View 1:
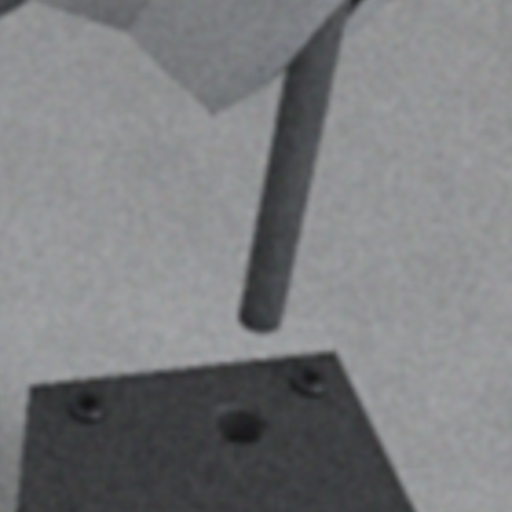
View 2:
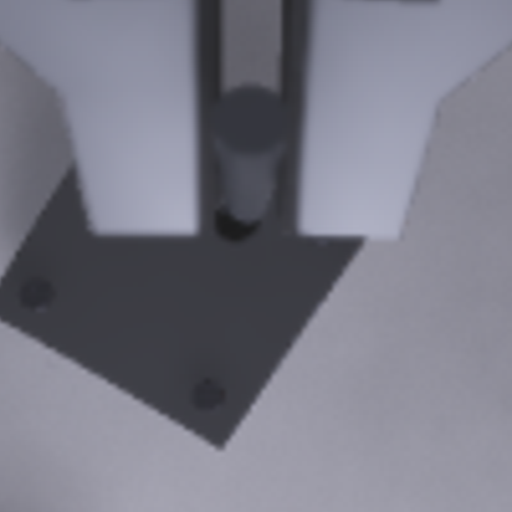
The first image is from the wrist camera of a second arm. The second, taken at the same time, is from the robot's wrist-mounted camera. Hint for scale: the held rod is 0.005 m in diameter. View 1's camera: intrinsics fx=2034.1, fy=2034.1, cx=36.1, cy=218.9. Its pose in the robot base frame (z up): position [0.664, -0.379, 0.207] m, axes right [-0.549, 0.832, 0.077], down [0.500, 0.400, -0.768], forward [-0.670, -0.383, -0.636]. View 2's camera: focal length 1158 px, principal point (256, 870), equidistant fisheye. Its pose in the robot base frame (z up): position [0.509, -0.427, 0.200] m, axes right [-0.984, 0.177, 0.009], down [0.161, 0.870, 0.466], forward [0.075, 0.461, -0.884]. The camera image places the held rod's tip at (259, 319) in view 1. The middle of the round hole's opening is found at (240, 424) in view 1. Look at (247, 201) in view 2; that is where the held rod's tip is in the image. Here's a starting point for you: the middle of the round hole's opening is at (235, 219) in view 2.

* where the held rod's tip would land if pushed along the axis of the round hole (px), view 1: (241, 412)
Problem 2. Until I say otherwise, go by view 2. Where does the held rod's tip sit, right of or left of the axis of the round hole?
right
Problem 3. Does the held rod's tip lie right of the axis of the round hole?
yes
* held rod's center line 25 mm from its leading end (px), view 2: (248, 179)
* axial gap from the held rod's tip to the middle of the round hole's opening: 14.6 mm
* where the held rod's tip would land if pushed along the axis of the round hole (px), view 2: (247, 211)
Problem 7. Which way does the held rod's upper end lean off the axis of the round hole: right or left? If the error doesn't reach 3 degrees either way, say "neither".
neither
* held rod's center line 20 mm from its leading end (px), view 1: (288, 177)
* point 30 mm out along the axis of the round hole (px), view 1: (280, 222)
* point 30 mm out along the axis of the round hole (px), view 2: (233, 198)
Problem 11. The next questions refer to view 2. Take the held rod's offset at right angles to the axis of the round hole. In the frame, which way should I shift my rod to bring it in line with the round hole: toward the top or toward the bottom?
bottom
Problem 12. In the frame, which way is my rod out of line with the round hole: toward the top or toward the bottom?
top
